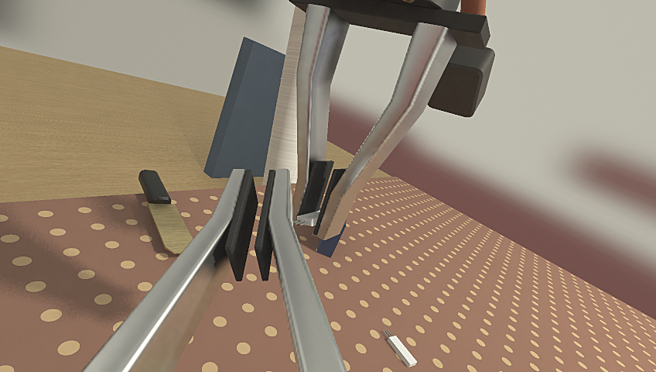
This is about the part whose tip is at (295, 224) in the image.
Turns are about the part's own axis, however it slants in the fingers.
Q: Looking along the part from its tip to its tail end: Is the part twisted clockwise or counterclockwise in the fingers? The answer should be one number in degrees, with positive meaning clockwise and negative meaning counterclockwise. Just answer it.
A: -16
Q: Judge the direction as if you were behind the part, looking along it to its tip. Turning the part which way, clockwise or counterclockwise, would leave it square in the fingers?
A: Counterclockwise
